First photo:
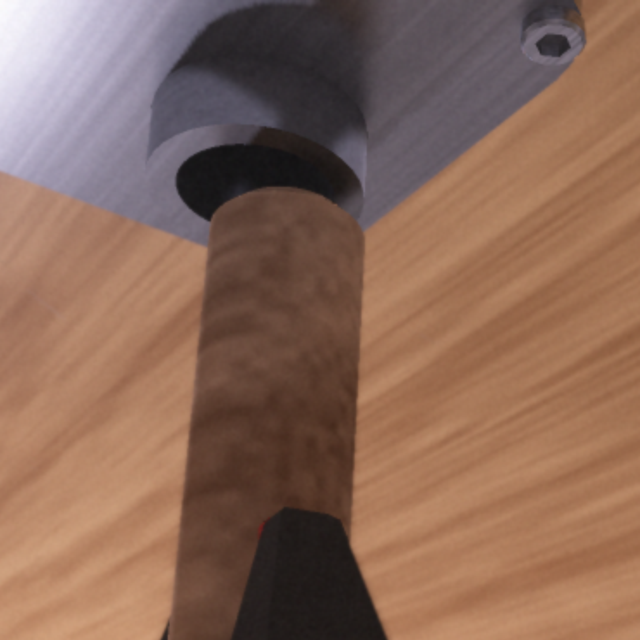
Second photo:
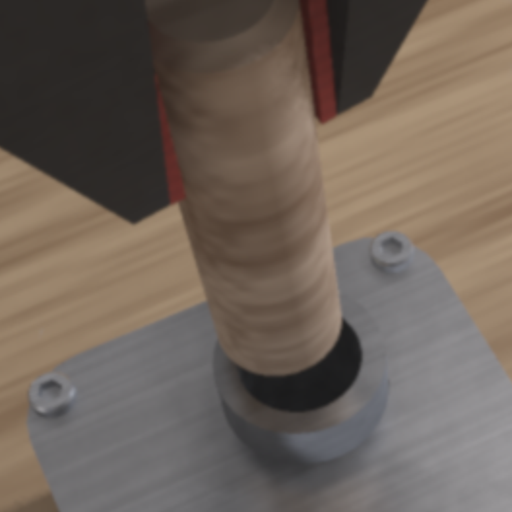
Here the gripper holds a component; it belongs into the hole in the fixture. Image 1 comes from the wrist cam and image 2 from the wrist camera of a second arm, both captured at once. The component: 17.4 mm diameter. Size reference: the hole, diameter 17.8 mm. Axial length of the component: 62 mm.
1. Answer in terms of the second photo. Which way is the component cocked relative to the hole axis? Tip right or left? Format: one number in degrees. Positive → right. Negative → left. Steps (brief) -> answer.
Tip at (280,328)
50 mm back along its center line: (226,78)
If it were straight, that would be at (230,70)
The difference has a component of 4.8 px left
At about 9.4 px/mm, that's 4.8 / 9.4 = 0.5 mm
Its rear end leans asin(0.5 / 50) = 1° that way, so its tip points right
So: 1

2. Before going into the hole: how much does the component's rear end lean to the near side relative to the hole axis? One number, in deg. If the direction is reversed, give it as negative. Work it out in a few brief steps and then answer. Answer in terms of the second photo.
Tip at (280,328)
50 mm back along its center line: (226,78)
If it were straight, that would be at (230,70)
The difference has a component of 6.8 px to the near side
At about 7.03 px/mm, that's 6.8 / 7.03 = 1.0 mm
Its rear end leans asin(1.0 / 50) = 1° that way, so its tip points to the far side
So: 1
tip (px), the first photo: (289,222)
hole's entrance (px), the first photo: (256,192)
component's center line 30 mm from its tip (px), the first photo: (271,463)
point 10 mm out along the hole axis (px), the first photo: (250,269)
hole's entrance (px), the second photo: (299,357)
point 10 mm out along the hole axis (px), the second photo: (292,317)
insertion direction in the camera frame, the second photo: [0.01, 0.46, 0.89]
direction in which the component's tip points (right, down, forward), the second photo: [0.01, 0.44, 0.90]
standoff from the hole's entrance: 2.7 mm
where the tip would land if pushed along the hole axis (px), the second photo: (282,338)
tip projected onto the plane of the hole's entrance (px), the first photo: (290,201)

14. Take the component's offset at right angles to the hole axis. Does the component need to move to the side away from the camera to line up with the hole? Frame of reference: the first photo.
No

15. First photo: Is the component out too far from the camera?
Yes

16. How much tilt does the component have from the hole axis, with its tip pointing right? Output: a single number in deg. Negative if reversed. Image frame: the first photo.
0
